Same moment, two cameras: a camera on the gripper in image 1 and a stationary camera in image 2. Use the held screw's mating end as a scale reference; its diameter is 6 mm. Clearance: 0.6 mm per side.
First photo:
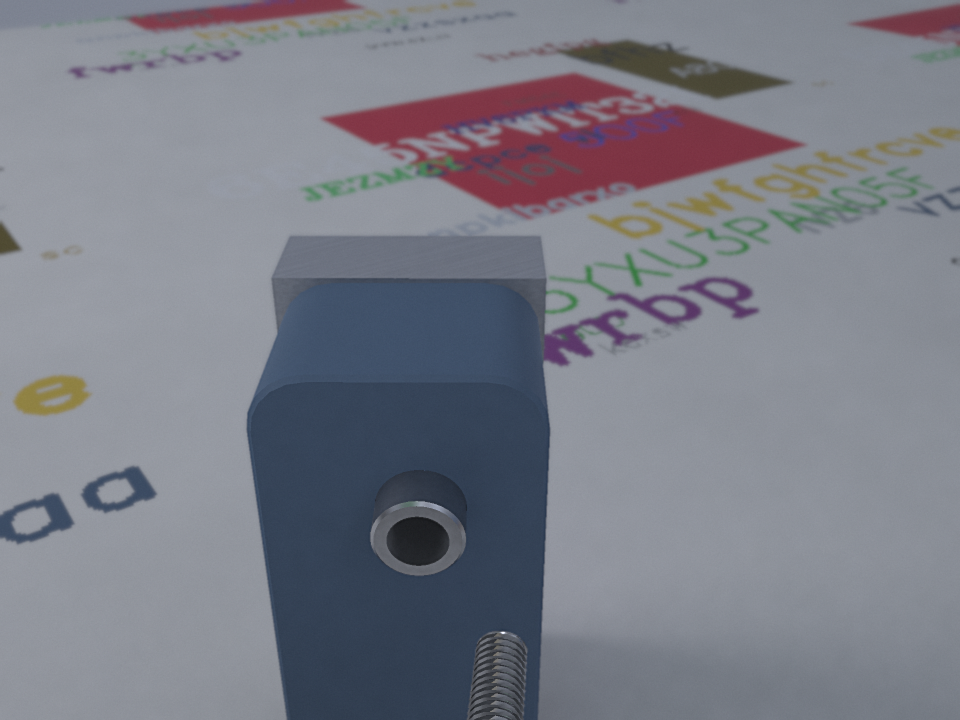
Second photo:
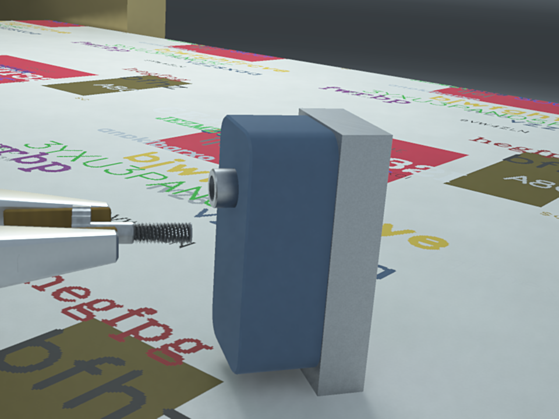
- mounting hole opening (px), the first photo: (417, 541)
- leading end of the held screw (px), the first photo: (501, 648)
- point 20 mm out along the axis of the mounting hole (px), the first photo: (406, 676)
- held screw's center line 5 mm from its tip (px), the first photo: (498, 682)
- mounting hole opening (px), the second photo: (211, 188)
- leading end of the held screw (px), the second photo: (191, 232)
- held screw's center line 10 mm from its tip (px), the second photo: (153, 232)
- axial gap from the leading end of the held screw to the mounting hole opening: 7 mm
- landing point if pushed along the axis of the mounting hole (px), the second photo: (217, 232)
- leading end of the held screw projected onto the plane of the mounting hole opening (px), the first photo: (500, 603)

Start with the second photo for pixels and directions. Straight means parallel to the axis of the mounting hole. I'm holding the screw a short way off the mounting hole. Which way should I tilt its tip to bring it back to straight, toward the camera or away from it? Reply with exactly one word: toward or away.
away

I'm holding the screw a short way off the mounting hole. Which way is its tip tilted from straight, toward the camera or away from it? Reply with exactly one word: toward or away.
toward

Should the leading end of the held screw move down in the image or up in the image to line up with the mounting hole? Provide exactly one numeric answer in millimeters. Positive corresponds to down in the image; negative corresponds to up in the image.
-12

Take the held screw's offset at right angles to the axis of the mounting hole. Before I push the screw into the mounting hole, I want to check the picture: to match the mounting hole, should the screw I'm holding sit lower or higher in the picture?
higher

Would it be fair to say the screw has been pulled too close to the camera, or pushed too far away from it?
pulled

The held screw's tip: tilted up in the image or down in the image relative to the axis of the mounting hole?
down

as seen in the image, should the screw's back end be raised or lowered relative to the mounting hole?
it should be lowered.

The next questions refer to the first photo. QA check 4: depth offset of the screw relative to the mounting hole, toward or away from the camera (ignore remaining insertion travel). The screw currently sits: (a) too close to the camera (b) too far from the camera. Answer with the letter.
b

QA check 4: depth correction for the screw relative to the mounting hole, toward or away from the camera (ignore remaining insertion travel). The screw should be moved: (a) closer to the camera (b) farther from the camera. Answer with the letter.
a
